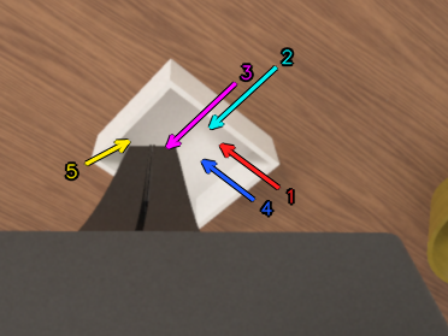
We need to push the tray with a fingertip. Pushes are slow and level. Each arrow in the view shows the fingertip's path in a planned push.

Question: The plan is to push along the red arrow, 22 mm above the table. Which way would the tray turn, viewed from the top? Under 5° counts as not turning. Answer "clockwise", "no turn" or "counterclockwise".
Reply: counterclockwise

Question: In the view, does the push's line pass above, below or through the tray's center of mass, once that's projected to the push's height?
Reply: Above it

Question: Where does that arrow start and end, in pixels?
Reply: From (277, 187) to (222, 145)
